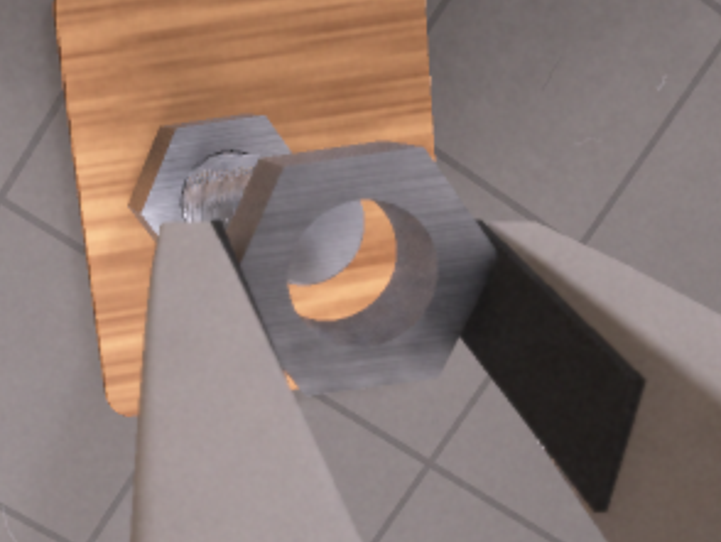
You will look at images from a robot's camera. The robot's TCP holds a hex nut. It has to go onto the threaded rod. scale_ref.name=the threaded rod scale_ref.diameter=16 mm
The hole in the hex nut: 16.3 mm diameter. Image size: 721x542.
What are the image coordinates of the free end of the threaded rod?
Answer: (308, 227)
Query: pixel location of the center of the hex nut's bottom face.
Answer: (329, 254)
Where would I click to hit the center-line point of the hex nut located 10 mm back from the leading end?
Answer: (353, 269)
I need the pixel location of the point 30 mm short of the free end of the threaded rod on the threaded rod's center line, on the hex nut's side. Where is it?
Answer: (410, 263)
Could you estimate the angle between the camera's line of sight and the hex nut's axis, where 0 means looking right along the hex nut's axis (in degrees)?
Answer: 17.7 degrees
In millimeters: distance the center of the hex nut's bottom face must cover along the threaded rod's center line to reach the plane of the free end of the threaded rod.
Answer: 9 mm
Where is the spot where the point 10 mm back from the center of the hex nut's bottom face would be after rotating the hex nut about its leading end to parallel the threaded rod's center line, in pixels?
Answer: (361, 267)
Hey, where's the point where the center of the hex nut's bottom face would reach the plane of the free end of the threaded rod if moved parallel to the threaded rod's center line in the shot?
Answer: (305, 245)
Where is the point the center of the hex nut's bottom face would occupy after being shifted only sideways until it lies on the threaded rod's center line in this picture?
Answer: (333, 236)
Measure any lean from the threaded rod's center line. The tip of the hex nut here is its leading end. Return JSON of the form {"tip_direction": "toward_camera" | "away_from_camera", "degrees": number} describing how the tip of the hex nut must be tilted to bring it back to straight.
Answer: {"tip_direction": "toward_camera", "degrees": 4.9}
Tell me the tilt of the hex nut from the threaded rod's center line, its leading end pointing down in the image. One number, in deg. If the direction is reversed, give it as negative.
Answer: -2.5
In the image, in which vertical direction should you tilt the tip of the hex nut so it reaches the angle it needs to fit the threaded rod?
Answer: Down
